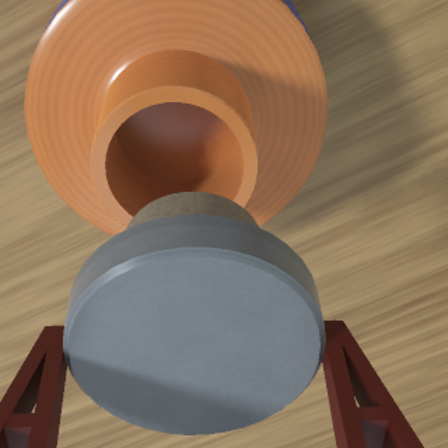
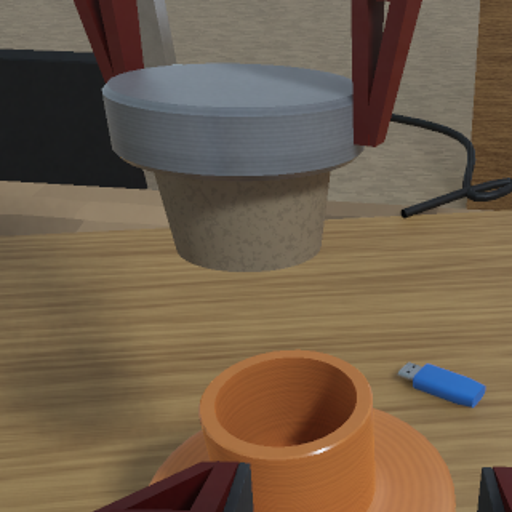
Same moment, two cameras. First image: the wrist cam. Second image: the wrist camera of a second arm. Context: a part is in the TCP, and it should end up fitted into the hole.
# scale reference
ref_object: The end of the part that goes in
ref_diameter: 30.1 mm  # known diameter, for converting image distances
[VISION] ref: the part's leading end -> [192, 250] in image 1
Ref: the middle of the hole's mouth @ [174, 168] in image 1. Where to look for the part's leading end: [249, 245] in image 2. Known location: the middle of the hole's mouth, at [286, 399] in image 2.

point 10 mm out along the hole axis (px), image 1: [173, 188]
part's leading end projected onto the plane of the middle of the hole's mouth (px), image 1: [192, 172]
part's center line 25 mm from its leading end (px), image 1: [194, 346]
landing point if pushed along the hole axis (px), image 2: [272, 392]

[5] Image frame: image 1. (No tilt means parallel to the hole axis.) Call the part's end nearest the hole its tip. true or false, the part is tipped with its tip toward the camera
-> true

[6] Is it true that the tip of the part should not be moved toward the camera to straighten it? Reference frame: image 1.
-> Yes
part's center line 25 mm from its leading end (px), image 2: [237, 95]
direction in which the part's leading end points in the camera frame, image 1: [-0.01, -0.63, 0.77]

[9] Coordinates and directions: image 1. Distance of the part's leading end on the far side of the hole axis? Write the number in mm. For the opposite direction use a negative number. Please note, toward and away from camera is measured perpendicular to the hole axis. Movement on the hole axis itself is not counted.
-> +0.9
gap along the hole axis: 34.5 mm

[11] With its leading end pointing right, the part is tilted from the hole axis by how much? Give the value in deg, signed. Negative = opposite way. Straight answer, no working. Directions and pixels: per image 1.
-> -0.6
